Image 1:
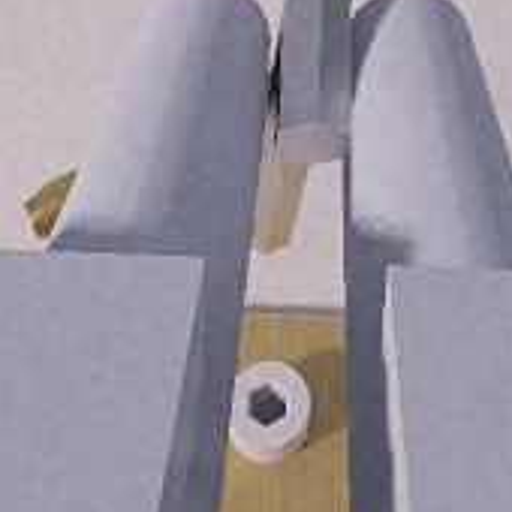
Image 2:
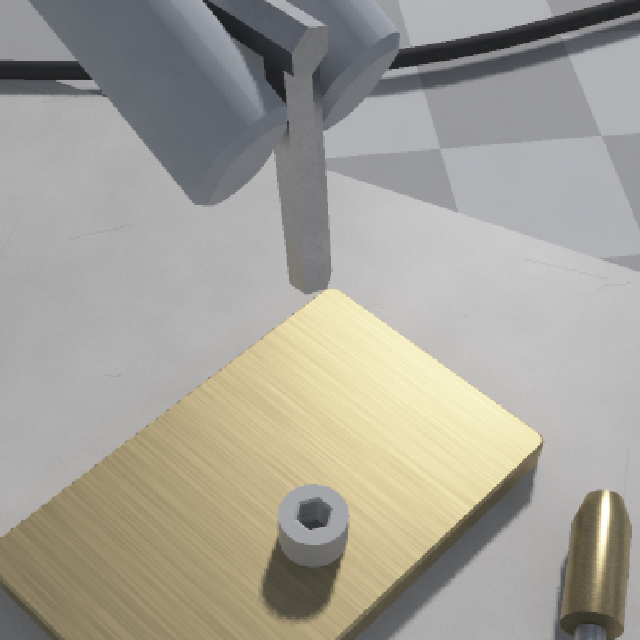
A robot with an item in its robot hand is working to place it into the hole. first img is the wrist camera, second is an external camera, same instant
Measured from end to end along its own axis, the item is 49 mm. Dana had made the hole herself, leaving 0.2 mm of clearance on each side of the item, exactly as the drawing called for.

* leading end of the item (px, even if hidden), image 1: (265, 231)
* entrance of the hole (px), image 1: (268, 402)
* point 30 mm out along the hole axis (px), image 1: (268, 337)
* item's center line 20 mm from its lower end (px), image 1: (284, 147)
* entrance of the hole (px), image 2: (313, 514)
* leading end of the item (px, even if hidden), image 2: (310, 279)
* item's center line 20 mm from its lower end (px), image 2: (302, 189)
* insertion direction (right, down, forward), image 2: [-0.01, 0.54, 0.84]
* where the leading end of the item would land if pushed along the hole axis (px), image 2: (308, 508)
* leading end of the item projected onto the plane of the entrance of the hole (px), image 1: (266, 412)
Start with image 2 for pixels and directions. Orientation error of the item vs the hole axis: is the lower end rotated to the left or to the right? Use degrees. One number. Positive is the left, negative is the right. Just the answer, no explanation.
-4
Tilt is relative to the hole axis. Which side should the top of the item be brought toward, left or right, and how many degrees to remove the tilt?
Right, 4°
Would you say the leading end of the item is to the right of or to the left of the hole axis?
left
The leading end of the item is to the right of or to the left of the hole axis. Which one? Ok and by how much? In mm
1.0 mm left
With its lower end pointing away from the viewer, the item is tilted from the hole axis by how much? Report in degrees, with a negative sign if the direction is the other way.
5
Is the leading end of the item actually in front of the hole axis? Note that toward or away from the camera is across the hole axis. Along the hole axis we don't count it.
no
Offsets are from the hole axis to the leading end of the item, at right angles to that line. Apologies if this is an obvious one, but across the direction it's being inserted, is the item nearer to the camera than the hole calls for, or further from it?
further
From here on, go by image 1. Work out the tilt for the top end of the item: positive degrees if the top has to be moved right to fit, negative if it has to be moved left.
-6°
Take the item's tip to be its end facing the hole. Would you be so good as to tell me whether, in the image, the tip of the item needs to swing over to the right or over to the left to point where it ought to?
It needs to swing 6° over to the right.
